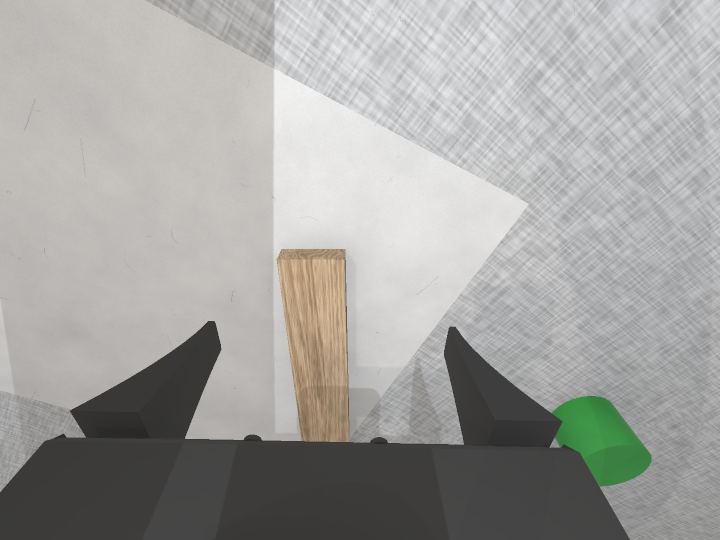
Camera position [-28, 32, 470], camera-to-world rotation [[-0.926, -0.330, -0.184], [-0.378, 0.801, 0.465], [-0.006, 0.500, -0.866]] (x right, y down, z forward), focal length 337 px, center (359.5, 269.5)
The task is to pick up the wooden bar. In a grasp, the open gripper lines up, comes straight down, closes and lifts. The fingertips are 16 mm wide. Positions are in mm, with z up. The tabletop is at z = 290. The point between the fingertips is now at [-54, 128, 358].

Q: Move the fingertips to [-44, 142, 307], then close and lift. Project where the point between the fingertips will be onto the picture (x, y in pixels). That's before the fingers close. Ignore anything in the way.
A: [316, 290]

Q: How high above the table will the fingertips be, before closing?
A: 17 mm

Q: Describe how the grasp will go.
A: The fingers miss it, and close on air.
